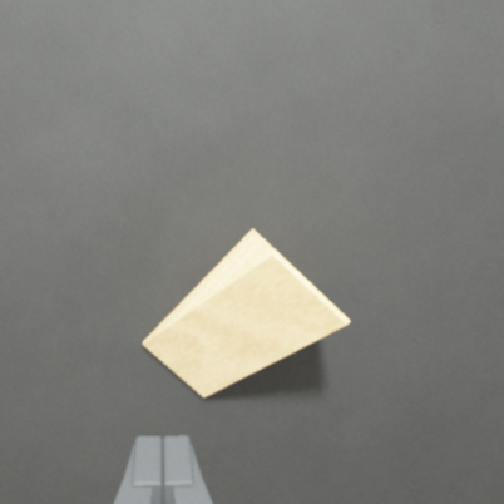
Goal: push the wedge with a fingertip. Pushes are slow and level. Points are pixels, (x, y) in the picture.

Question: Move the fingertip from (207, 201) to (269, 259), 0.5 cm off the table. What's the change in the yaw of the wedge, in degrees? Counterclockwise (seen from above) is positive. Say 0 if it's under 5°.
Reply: -33
